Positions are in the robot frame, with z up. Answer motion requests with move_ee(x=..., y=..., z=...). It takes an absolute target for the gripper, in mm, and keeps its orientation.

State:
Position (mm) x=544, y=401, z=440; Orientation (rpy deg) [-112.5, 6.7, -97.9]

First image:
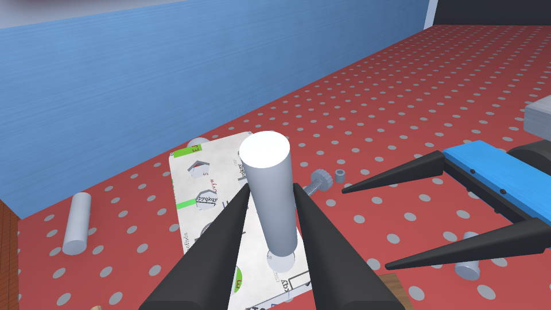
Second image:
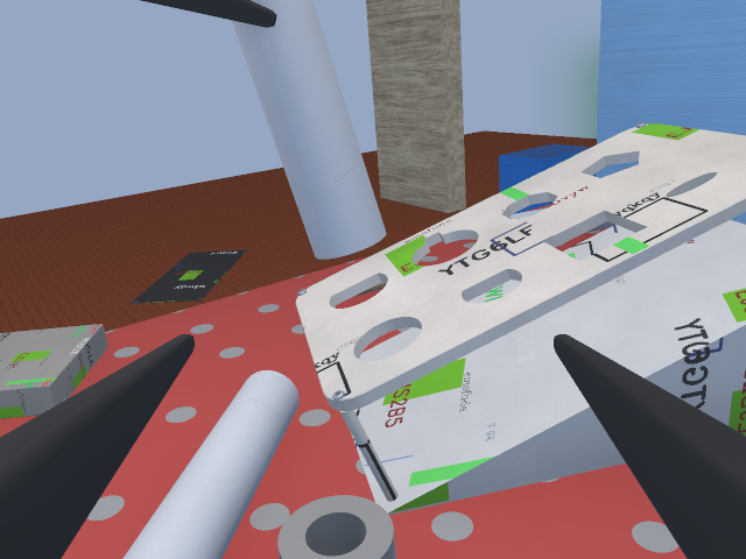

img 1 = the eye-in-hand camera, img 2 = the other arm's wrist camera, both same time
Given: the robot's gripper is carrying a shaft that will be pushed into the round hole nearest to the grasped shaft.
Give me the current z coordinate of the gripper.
440 mm
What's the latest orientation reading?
[-112.5, 6.7, -97.9]
